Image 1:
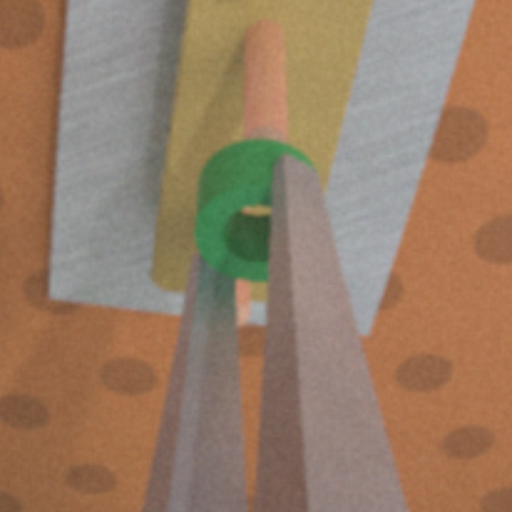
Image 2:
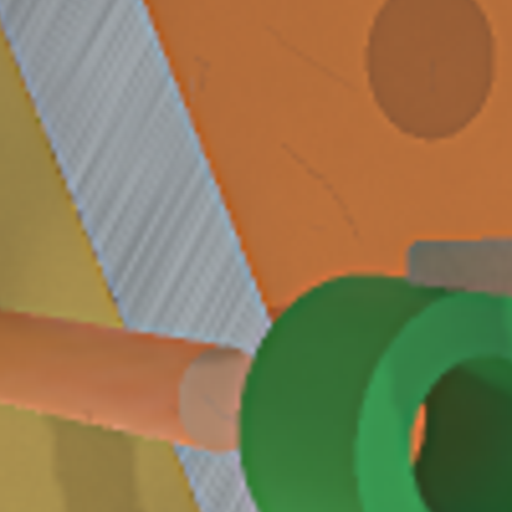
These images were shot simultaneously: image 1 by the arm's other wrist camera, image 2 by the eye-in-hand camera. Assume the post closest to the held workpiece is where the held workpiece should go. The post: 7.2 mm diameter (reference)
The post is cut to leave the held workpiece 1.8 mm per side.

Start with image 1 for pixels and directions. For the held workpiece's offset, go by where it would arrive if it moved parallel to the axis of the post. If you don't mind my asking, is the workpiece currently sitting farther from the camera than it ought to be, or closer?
closer
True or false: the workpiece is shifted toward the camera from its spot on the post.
True
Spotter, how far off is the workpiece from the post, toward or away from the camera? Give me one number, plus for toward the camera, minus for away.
+0.8 mm
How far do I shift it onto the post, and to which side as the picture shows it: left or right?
1.1 mm to the right
